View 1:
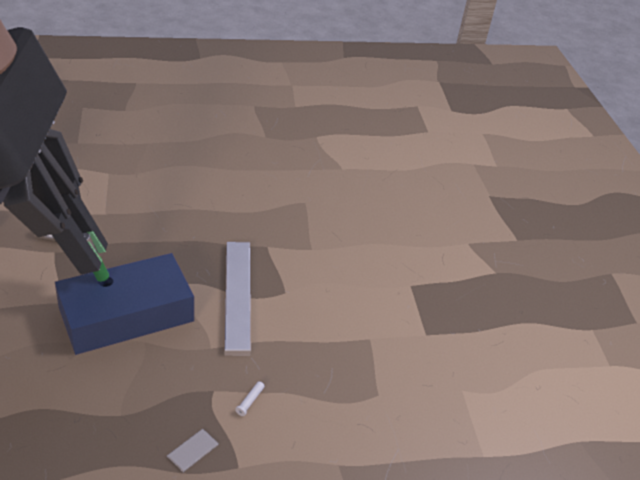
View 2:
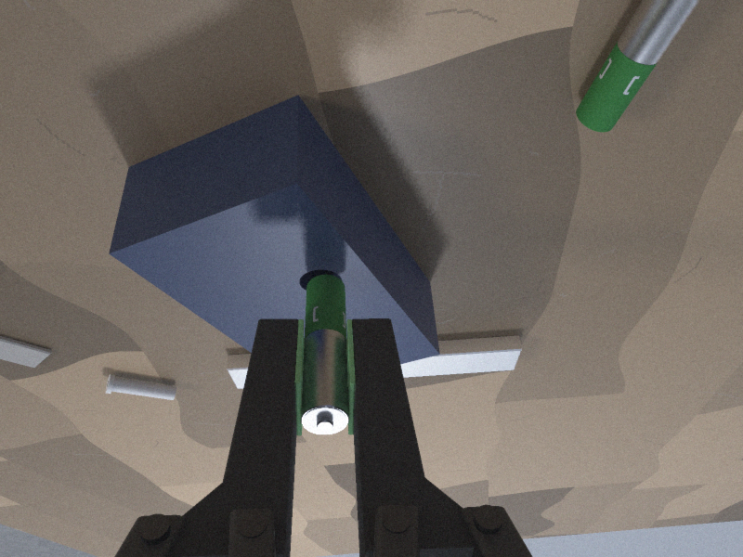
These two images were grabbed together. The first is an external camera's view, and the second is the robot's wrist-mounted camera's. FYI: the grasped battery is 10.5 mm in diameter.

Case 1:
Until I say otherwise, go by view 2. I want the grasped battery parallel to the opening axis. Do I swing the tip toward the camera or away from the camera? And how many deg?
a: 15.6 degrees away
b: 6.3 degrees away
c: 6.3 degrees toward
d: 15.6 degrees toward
d

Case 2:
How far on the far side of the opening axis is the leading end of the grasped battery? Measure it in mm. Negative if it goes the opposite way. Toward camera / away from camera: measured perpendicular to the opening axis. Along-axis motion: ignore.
-2.4

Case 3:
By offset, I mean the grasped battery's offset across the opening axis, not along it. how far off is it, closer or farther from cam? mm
closer, 2.4 mm

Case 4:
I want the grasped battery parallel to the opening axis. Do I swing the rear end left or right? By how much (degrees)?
right, 1.0 degrees
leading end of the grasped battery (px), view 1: (102, 276)
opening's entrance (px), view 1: (105, 281)
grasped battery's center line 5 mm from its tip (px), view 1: (100, 272)
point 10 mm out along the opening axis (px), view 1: (105, 272)
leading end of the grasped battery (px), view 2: (325, 288)
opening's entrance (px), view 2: (320, 282)
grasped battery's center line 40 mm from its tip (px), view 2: (325, 406)
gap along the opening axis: 3.7 mm
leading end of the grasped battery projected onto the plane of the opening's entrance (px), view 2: (325, 277)
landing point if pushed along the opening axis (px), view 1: (103, 280)
